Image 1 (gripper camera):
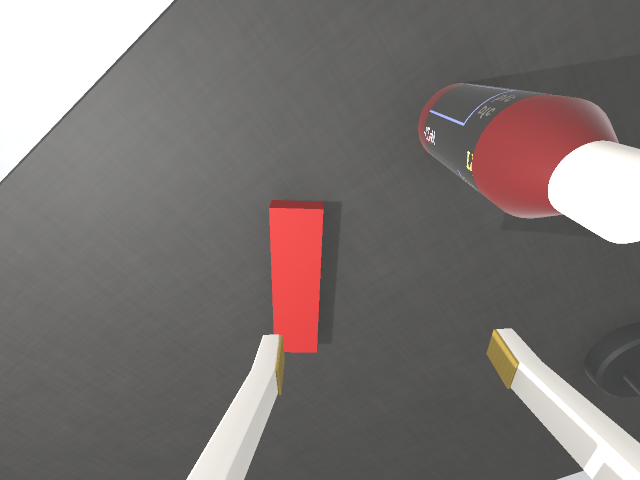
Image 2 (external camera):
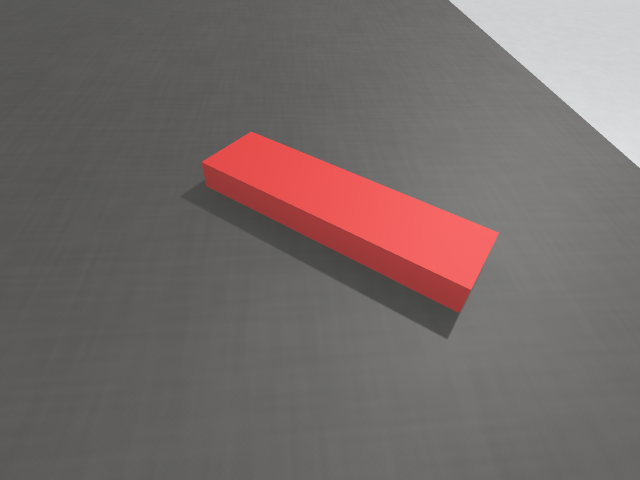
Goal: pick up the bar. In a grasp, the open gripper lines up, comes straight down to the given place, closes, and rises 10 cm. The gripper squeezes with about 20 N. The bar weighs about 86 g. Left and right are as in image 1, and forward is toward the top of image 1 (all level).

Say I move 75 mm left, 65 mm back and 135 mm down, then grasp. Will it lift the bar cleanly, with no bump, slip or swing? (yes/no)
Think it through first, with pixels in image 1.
Open fingertips: (214, 285) and (314, 282)
Their height above the table: 8 mm
Way in: a finger hits the bar at (315, 281).
Answer: no

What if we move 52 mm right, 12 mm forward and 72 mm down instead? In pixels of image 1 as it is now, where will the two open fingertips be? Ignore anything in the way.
(379, 240) and (524, 237)

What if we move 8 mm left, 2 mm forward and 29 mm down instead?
(271, 300) and (447, 295)

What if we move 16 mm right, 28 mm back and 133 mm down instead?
(318, 248) and (425, 246)

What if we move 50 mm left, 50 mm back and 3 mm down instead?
(189, 416) and (364, 411)

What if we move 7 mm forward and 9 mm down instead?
(284, 318) and (483, 313)

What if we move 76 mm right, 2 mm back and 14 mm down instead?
(450, 326) and (637, 321)

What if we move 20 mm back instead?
(286, 379) and (478, 374)

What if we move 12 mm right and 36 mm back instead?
(313, 401) and (496, 397)
